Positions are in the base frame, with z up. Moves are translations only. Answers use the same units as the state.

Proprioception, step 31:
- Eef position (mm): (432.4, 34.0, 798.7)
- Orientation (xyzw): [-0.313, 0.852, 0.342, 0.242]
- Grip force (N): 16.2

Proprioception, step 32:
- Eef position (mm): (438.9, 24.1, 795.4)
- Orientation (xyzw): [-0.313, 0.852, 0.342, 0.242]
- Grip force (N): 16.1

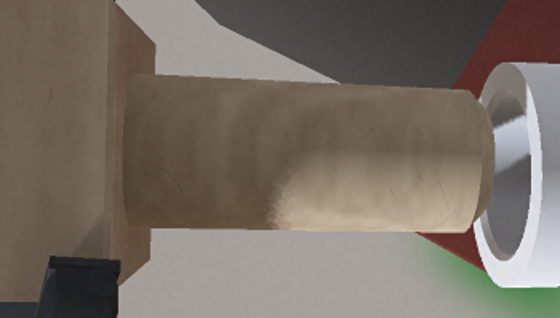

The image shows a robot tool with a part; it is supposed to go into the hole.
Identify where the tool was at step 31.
(432.4, 34.0, 798.7)
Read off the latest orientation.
[-0.313, 0.852, 0.342, 0.242]
